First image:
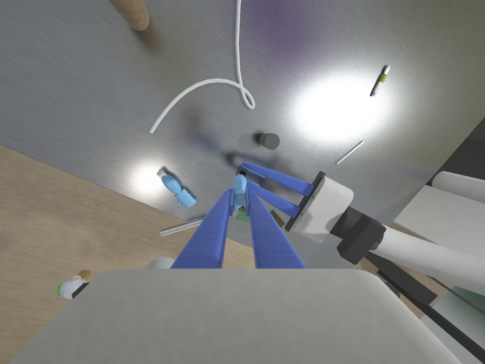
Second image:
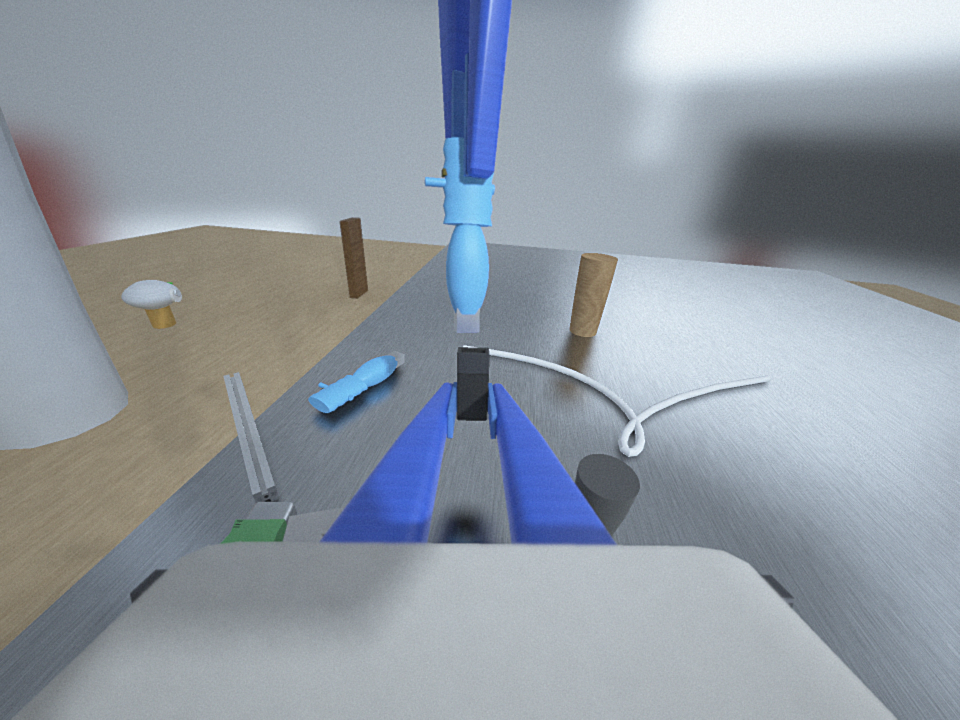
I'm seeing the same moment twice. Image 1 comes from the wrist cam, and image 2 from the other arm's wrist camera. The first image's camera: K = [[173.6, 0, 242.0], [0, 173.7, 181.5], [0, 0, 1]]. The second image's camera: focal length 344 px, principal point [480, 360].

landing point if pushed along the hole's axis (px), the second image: [466, 349]

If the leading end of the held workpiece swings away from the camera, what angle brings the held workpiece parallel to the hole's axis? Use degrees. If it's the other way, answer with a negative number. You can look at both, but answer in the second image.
0
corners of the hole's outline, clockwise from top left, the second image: [462, 348], [484, 348], [485, 352], [461, 352]
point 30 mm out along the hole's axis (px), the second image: [474, 290]
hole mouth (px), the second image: [473, 350]
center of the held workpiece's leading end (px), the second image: [466, 331]
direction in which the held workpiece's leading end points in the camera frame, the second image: [-0.03, 0.96, 0.26]

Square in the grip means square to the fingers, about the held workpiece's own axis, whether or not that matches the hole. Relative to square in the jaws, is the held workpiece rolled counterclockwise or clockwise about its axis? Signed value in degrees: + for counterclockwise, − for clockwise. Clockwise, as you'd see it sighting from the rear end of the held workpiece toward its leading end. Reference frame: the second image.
-11
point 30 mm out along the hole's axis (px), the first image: [242, 179]
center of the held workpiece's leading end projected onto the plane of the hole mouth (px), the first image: [239, 176]
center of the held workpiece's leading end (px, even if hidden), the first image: [239, 178]
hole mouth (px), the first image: [241, 174]
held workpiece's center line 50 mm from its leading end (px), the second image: [467, 225]
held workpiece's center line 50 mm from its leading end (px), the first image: [239, 188]

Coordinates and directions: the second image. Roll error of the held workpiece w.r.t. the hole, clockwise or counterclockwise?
counterclockwise
